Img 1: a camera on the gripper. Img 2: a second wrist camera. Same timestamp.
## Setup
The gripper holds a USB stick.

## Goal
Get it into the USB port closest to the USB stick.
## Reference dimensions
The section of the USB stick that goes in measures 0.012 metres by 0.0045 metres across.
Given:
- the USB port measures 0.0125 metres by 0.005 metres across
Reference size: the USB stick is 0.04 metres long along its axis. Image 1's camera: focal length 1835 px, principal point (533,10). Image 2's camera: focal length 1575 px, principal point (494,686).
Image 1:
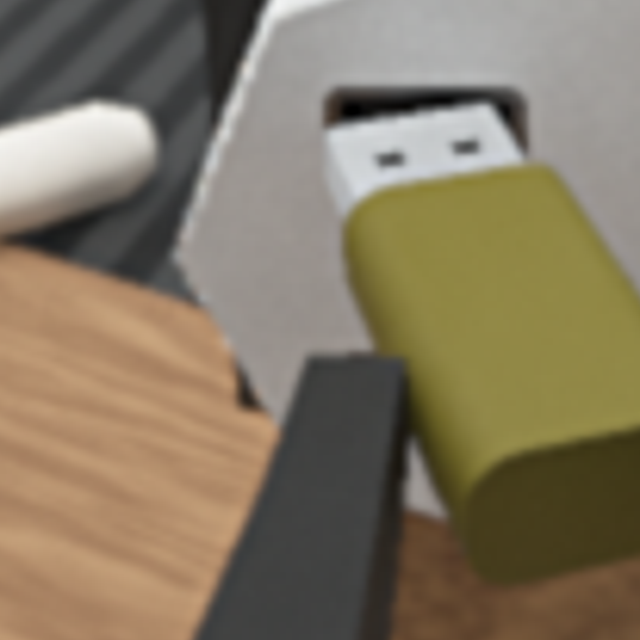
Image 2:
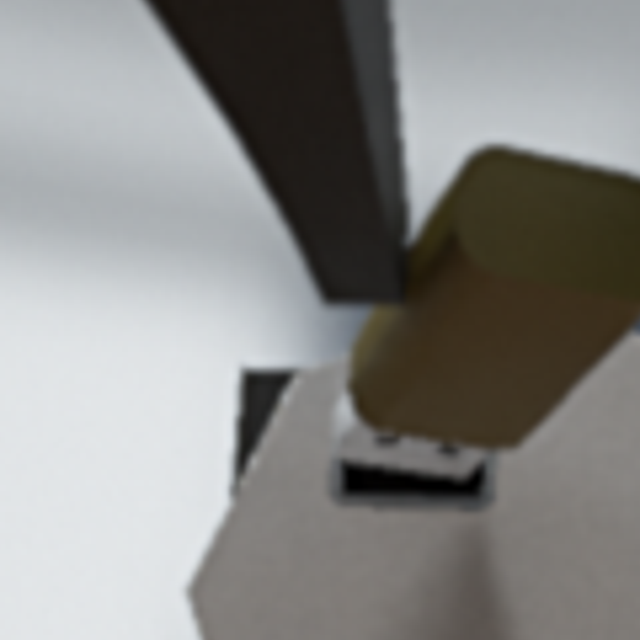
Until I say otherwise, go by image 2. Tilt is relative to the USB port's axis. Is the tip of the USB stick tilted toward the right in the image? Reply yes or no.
no
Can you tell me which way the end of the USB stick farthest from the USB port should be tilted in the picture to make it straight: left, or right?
Left
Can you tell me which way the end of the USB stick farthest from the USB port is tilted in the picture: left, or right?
Right
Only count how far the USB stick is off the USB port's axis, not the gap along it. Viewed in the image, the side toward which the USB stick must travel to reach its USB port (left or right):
Right
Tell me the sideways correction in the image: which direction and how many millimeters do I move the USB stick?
Right, 0.7 mm
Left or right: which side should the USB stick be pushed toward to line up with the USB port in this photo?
right
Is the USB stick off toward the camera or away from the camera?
away from the camera
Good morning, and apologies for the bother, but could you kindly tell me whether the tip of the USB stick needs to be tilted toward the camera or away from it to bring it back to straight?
Toward
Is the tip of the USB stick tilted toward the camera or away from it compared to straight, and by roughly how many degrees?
Away from the camera, 4°
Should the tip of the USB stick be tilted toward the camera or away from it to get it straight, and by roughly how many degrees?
Toward the camera, 4°
